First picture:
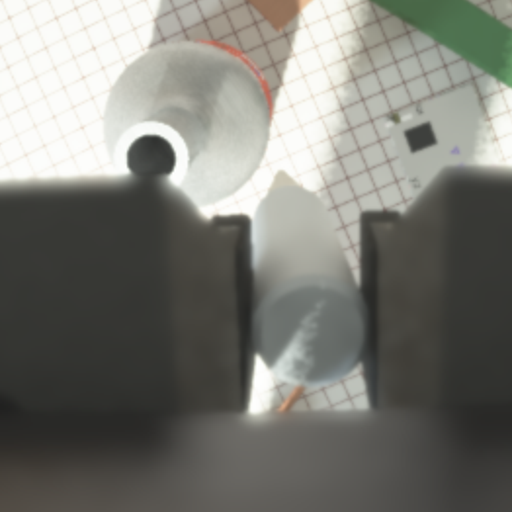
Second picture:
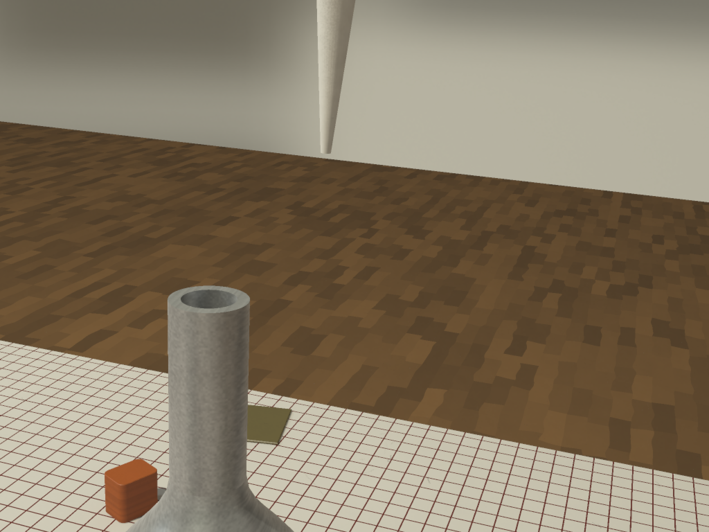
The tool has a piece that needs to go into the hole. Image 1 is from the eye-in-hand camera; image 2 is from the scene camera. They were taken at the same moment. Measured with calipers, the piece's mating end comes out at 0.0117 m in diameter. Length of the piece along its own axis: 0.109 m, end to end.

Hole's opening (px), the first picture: (150, 159)
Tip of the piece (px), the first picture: (281, 173)
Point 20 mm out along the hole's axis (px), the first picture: (139, 170)
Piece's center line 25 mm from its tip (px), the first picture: (284, 193)
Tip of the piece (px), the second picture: (325, 152)
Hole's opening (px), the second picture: (209, 298)
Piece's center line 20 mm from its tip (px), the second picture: (331, 62)
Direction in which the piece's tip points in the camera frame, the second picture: [-0.08, 0.95, 0.31]
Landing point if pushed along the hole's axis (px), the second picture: (317, 336)
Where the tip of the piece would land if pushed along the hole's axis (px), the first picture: (280, 148)
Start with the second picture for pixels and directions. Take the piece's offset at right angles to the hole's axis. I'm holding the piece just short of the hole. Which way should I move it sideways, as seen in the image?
Left.
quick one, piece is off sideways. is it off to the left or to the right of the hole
to the right
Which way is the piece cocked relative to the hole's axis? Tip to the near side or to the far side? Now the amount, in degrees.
Far side, 1°
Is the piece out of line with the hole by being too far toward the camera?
Yes
